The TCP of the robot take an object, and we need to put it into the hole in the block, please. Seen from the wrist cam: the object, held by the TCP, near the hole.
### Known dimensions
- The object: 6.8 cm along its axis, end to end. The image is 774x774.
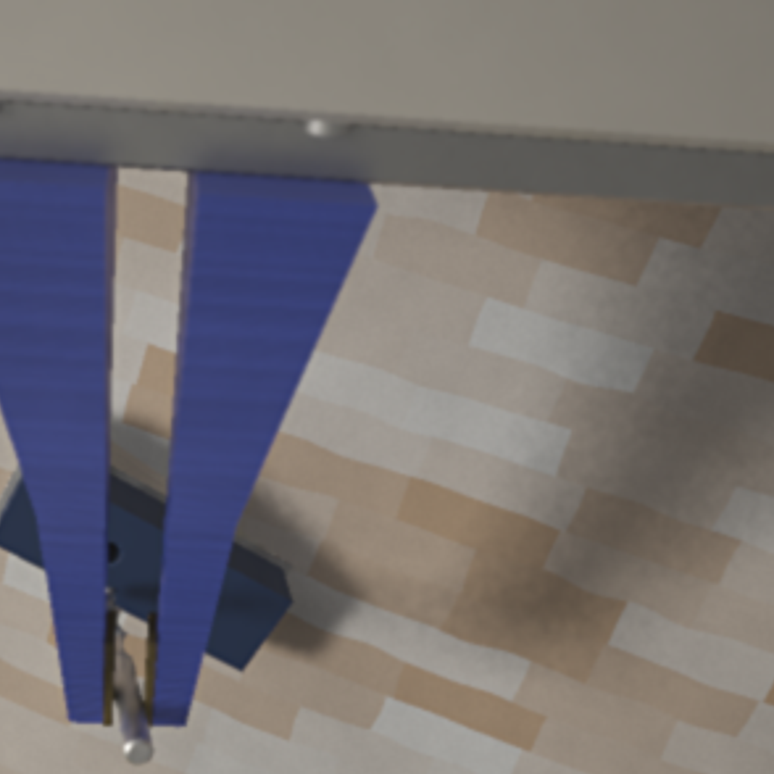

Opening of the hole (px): [109, 553]
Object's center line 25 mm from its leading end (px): [117, 639]
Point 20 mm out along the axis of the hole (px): [104, 592]
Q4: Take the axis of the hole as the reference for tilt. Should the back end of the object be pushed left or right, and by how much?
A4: Left, 6°
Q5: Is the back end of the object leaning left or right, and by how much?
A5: Right, 6°
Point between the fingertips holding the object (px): [128, 711]
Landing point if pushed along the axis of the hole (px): [108, 587]
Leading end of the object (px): [108, 593]
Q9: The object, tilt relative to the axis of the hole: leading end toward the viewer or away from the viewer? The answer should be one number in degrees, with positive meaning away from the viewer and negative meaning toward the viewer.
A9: 4
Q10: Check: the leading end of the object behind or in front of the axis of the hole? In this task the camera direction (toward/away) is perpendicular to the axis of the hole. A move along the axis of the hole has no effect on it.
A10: Behind
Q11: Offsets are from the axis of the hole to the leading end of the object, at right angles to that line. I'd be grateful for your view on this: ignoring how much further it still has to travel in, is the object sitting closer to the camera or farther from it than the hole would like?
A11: farther
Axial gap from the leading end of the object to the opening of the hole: 3 mm
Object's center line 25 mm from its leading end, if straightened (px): [102, 646]
